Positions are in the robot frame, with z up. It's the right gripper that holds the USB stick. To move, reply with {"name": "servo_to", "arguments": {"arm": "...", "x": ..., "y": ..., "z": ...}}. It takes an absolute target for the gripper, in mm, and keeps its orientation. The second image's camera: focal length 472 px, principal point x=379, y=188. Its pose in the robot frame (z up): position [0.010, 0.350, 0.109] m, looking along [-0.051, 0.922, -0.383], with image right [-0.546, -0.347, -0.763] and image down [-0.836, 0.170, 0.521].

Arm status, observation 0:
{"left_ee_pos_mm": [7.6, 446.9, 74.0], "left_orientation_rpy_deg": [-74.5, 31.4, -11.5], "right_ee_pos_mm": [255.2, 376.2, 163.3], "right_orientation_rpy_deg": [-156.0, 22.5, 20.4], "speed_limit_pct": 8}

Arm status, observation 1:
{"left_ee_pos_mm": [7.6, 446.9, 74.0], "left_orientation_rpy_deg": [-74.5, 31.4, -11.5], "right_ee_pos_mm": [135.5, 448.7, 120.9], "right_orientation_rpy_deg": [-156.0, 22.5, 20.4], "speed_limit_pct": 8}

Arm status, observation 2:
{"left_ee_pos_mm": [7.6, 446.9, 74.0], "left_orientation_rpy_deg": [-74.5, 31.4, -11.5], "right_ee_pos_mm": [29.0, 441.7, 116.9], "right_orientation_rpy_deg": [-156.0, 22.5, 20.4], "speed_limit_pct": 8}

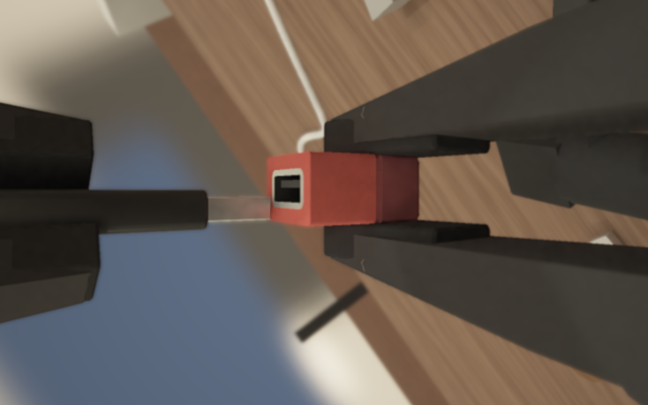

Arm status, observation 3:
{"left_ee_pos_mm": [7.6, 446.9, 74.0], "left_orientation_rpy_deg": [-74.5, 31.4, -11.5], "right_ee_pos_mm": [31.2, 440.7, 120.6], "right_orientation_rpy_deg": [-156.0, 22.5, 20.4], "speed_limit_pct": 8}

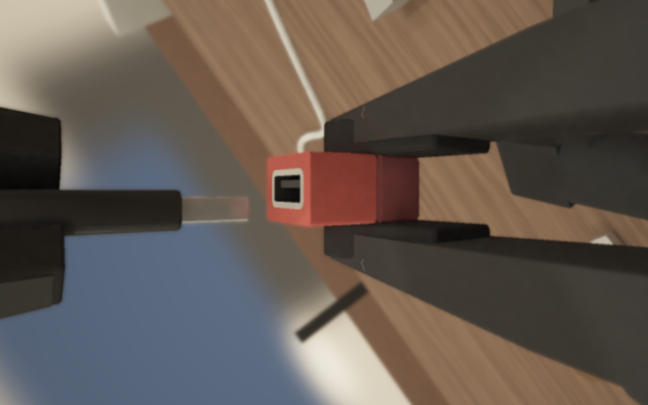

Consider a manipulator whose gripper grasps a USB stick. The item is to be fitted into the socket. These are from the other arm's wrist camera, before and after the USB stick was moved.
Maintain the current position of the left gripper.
{"name": "servo_to", "arguments": {"arm": "left", "x": 7.6, "y": 446.9, "z": 74.0}}

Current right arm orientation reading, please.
[-156.0, 22.5, 20.4]

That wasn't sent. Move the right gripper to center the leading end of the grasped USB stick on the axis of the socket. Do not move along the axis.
{"name": "servo_to", "arguments": {"arm": "right", "x": 31.3, "y": 428.6, "z": 117.4}}

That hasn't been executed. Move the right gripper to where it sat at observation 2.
{"name": "servo_to", "arguments": {"arm": "right", "x": 29.0, "y": 441.7, "z": 116.9}}
